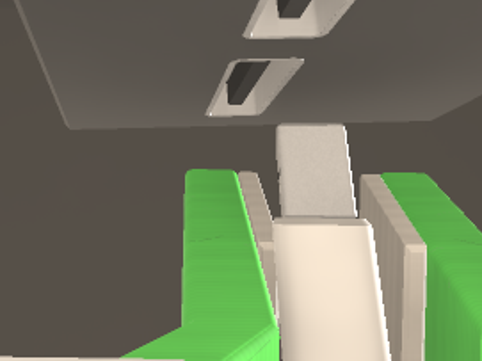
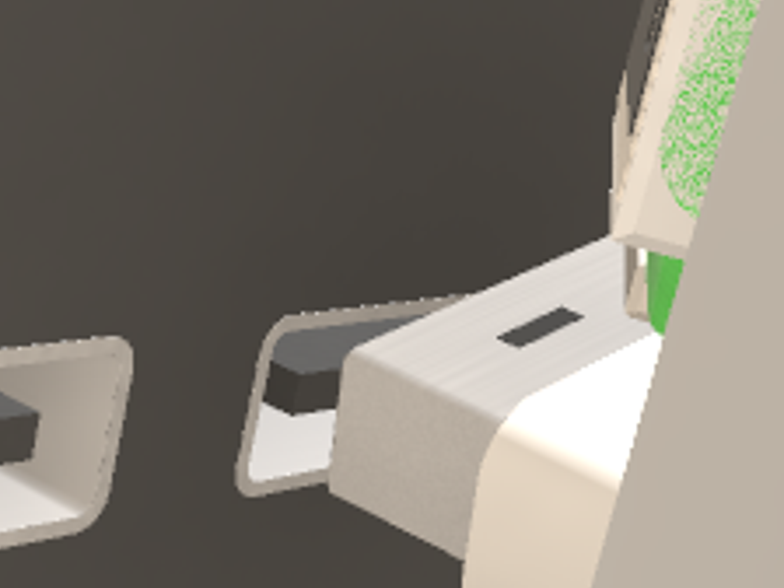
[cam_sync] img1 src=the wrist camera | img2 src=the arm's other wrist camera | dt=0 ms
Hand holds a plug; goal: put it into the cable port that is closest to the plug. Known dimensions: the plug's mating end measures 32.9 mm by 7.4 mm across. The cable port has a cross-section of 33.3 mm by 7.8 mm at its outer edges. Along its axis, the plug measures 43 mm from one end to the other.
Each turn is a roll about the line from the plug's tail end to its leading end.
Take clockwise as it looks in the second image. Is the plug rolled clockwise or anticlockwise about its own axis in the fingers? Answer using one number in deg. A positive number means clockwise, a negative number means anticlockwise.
-11
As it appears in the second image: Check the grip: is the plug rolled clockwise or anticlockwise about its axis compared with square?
Anticlockwise
